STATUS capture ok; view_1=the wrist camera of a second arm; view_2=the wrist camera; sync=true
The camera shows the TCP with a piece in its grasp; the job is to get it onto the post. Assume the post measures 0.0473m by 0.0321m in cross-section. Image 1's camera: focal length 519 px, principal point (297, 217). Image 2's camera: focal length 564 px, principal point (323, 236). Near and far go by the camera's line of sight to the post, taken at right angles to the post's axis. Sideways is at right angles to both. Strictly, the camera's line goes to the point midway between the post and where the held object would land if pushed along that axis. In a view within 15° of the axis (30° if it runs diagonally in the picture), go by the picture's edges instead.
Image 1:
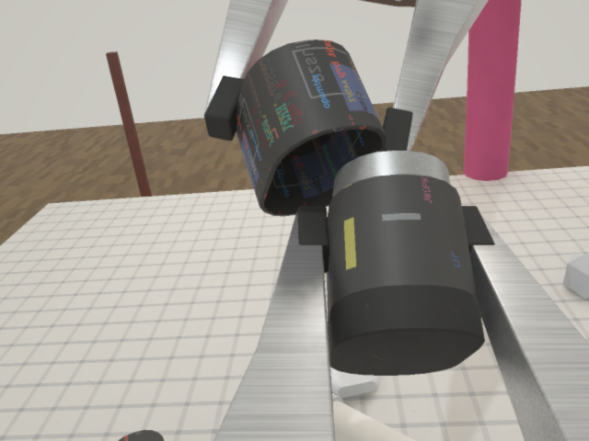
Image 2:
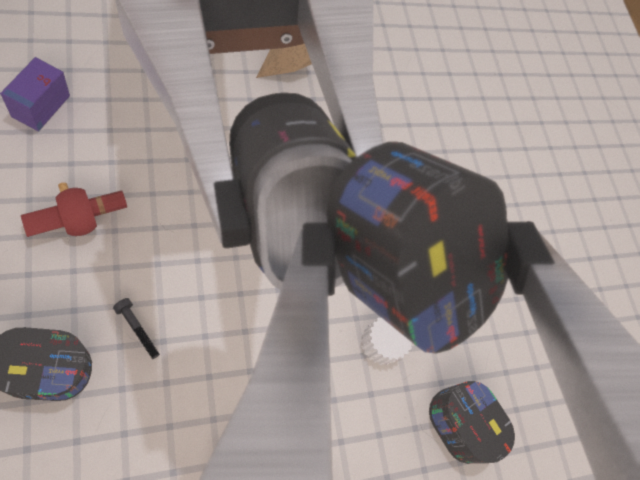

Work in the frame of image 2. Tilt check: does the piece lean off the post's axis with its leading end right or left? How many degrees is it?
Left, 18 degrees

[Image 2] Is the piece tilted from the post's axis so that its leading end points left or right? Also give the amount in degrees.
Left, 18 degrees

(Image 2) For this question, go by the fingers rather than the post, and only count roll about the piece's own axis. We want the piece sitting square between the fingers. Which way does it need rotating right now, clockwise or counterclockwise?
It needs rotating clockwise, by 16°.

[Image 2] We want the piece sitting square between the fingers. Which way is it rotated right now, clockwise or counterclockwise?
Right now it's rotated counterclockwise, by 16°.

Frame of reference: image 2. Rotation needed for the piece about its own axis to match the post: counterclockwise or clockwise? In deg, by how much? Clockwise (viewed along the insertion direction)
Clockwise, 14 degrees

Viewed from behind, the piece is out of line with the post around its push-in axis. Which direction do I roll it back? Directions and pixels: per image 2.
Clockwise
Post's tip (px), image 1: (385, 195)
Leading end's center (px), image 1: (320, 176)
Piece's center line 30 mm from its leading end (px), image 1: (291, 98)
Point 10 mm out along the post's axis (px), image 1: (383, 167)
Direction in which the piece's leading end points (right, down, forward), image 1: [0.30, 0.88, -0.37]
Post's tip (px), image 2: (314, 230)
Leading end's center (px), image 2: (383, 225)
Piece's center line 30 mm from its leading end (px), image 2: (457, 270)
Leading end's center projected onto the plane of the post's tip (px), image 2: (377, 215)
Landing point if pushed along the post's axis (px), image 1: (321, 192)
